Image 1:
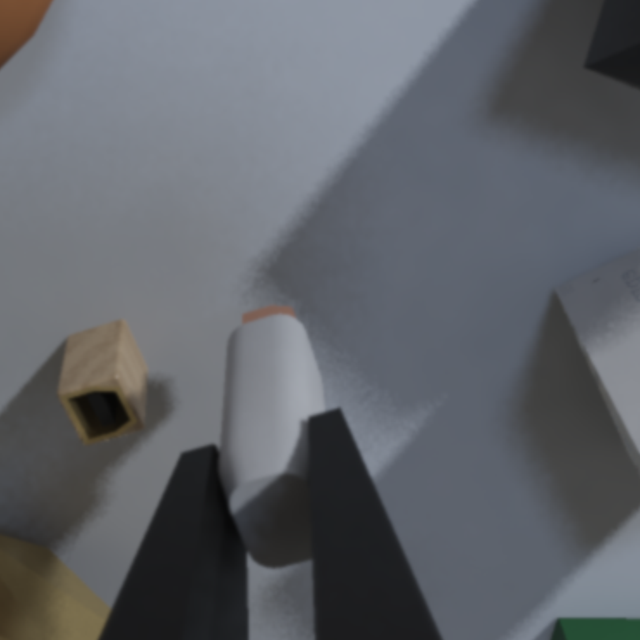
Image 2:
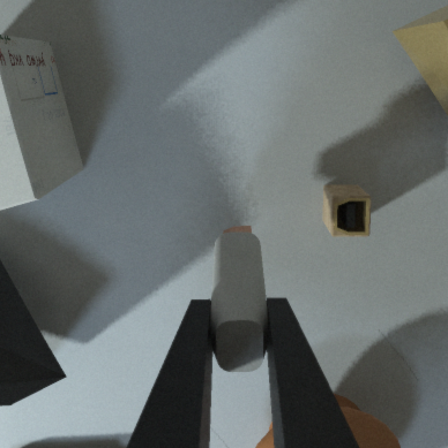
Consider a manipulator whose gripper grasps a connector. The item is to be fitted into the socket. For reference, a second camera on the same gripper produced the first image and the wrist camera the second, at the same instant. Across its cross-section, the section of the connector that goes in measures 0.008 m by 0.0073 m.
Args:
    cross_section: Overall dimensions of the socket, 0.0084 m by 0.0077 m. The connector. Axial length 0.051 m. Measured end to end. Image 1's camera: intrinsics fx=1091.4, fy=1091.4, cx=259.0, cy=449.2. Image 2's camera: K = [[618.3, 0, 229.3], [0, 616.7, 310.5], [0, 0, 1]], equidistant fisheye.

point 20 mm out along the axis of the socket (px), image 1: (90, 494)
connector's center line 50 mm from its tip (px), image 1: (278, 515)
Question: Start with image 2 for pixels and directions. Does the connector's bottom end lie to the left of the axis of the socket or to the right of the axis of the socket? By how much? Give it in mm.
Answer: left, 30 mm
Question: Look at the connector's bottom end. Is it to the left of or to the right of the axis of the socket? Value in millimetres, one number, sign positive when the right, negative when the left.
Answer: -30
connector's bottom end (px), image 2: (237, 239)
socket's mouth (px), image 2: (351, 216)
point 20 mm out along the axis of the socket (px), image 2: (367, 235)
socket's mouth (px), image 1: (100, 412)
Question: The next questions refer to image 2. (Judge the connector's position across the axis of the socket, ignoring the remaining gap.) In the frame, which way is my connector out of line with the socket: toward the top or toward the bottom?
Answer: bottom
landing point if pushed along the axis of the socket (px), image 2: (237, 239)
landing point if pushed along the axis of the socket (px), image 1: (274, 327)
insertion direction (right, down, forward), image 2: [0.01, -0.37, 0.93]
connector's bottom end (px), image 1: (274, 330)
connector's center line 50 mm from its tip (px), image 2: (239, 343)
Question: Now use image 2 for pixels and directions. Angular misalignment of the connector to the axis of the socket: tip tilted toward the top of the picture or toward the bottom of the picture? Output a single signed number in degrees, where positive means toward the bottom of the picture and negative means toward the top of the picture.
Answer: -8
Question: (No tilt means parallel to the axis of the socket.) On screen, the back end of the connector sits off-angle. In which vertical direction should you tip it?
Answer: Up
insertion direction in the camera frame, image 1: [-0.04, -0.61, 0.79]
